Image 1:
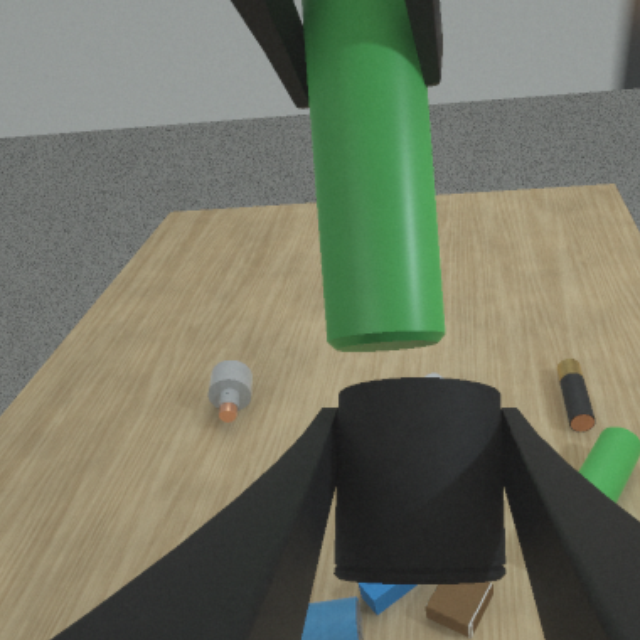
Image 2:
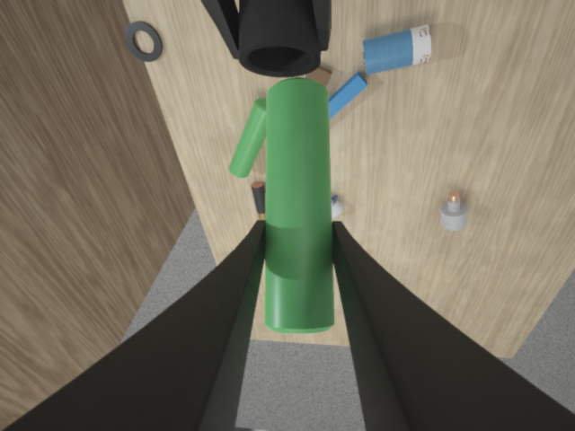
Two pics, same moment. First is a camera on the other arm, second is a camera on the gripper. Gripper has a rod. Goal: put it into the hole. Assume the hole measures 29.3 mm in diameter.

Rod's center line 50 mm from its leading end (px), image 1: x=372, y=142
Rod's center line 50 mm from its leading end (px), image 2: x=298, y=196
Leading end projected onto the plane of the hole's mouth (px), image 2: x=298, y=64

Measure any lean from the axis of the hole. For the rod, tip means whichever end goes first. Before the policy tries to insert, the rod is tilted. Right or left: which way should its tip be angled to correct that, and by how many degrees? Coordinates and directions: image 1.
Left, 4 degrees

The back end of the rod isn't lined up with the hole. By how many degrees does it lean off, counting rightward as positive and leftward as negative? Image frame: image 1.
-4°

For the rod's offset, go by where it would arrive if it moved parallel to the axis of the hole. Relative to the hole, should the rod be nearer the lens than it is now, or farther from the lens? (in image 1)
Nearer

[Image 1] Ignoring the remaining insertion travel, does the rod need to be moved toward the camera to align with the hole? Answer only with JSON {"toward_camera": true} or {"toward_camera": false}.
{"toward_camera": true}
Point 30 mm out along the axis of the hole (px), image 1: x=419, y=276
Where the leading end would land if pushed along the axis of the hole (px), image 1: x=386, y=399
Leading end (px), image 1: x=387, y=346
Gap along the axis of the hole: 13 mm
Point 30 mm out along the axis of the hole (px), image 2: x=279, y=127
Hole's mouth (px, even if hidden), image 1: x=419, y=396

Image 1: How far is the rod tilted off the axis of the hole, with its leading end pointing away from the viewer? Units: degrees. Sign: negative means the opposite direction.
12
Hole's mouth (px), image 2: x=279, y=62
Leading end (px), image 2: x=297, y=92
